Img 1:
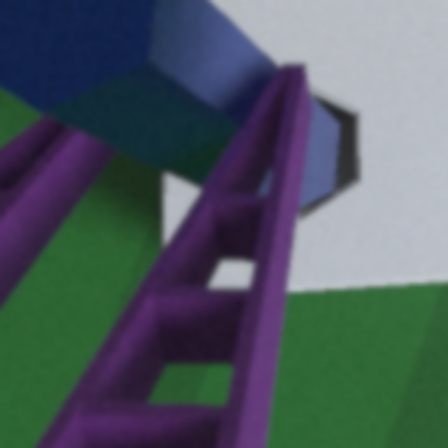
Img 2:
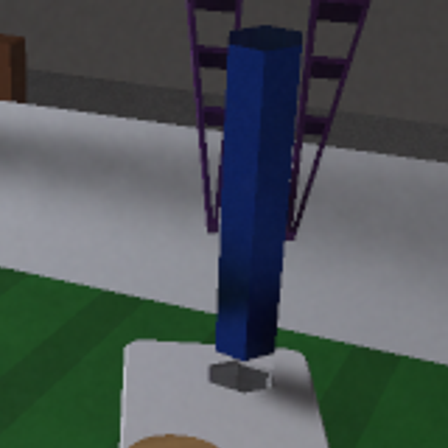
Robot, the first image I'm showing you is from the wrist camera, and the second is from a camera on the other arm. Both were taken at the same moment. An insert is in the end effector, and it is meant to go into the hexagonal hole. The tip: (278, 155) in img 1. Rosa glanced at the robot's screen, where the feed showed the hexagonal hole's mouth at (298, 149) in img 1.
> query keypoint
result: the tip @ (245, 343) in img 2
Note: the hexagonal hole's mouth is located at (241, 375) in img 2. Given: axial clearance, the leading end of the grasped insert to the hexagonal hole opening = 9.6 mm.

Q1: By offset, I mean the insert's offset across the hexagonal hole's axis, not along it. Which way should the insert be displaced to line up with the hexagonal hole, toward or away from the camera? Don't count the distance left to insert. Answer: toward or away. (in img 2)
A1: toward
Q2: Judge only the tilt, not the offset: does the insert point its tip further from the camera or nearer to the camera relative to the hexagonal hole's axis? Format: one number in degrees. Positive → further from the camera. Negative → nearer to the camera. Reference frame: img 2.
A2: 6
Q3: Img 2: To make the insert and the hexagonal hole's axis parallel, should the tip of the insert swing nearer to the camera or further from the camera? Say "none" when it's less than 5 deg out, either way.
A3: nearer
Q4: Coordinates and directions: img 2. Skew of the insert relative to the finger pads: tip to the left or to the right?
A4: right
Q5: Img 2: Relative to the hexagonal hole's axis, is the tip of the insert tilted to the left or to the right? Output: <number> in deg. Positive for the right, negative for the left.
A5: 4
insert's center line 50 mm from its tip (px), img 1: (171, 82)
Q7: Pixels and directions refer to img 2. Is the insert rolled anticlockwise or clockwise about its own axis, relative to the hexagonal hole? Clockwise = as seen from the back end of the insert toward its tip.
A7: clockwise
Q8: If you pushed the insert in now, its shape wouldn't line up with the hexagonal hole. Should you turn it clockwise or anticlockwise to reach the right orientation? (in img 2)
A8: Turn it anticlockwise.
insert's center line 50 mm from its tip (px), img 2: (256, 173)
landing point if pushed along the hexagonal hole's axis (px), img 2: (241, 373)
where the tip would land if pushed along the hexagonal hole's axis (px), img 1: (297, 159)
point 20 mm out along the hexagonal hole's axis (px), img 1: (255, 139)
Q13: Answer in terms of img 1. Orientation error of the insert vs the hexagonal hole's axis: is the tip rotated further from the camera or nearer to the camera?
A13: further
